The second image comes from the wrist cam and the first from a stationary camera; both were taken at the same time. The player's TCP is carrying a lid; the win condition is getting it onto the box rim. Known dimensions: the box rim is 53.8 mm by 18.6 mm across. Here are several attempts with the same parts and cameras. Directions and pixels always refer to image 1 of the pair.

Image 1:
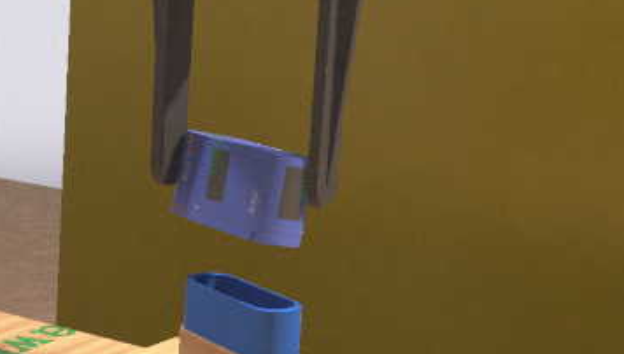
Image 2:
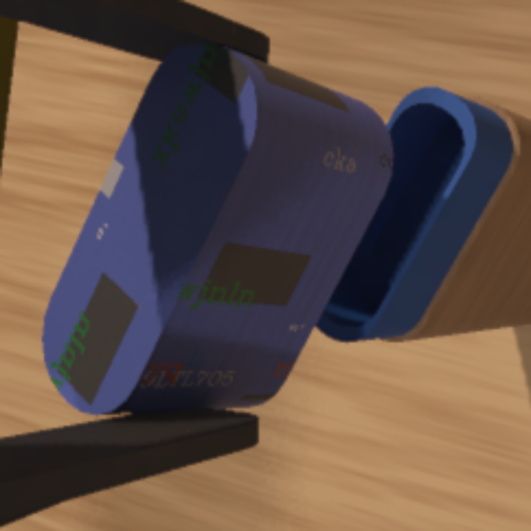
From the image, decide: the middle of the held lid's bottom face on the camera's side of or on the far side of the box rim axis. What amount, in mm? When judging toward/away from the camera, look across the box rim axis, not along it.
9.3 mm to the far side
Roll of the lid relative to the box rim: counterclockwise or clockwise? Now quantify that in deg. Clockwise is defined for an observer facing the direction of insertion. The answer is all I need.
1° counterclockwise
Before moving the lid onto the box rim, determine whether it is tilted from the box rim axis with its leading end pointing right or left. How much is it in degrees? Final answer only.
8° left
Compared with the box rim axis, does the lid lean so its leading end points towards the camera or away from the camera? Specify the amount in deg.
5° towards
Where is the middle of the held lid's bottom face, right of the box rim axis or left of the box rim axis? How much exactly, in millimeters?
4.5 mm left
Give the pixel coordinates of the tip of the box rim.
[242, 291]
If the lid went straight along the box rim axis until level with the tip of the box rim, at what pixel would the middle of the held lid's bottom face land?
[229, 283]
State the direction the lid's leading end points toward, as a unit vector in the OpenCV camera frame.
[-0.19, 0.98, 0.04]

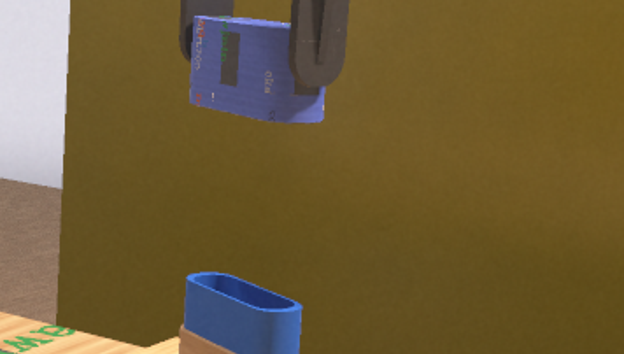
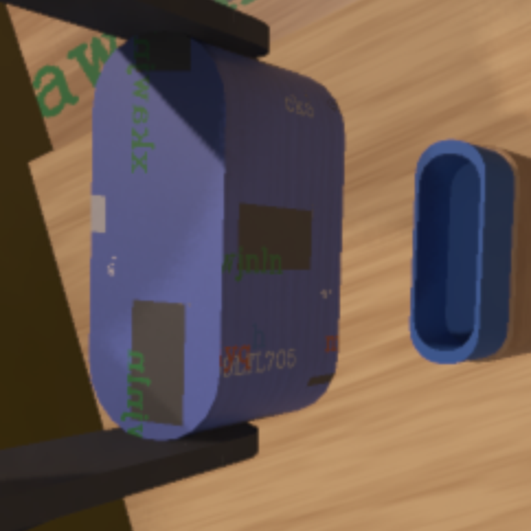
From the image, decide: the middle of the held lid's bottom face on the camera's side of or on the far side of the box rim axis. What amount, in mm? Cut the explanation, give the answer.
0.0 mm
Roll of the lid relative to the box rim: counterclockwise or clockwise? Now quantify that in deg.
0°
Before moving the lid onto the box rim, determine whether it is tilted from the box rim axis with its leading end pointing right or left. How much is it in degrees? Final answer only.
0°
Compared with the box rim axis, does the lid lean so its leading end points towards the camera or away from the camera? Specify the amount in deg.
0°
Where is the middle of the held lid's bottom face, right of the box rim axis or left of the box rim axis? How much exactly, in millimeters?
0.0 mm
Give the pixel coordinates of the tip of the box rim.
[242, 291]
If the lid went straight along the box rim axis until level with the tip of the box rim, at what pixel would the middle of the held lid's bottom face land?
[242, 291]
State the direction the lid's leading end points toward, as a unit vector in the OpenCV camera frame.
[-0.06, 0.99, 0.13]
